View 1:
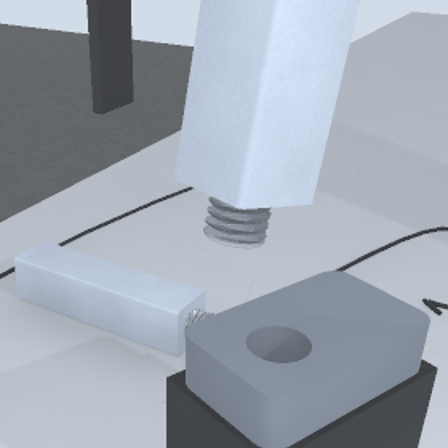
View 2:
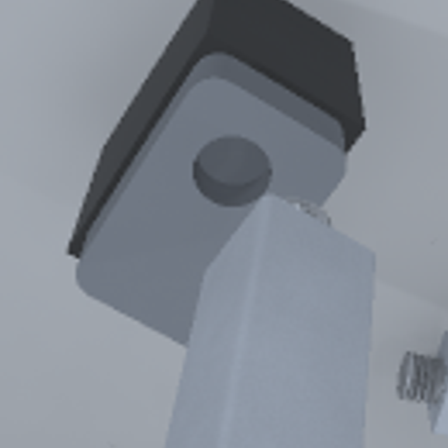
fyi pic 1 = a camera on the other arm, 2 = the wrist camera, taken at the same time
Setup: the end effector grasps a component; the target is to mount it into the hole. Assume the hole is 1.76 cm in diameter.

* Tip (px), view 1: (233, 238)
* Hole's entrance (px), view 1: (278, 343)
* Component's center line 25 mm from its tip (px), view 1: (253, 137)
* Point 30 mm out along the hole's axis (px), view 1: (289, 241)
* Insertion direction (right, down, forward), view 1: [-0.03, 0.86, 0.51]
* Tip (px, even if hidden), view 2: (294, 228)
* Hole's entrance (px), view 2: (232, 172)
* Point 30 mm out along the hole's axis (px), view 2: (225, 233)
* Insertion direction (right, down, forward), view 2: [0.02, -0.62, 0.78]
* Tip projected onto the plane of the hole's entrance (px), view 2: (294, 169)
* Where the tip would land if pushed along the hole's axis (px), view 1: (228, 334)
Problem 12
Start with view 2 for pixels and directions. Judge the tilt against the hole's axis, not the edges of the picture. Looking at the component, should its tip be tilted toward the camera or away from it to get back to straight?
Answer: away
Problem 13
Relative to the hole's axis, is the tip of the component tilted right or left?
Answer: Right
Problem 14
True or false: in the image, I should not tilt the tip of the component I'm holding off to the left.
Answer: False
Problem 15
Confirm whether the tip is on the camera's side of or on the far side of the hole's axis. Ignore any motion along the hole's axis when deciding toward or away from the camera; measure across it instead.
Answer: Camera's side
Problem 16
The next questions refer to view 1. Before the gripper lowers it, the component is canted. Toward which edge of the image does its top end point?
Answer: Right
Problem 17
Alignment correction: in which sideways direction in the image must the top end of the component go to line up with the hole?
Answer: Left
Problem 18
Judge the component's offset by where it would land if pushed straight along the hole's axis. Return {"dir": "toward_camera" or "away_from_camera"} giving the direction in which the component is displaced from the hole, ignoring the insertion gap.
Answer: {"dir": "away_from_camera"}
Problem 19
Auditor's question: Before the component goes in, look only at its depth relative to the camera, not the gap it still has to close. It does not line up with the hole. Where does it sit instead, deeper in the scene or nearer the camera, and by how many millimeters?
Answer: Deeper in the scene, 2.6 mm
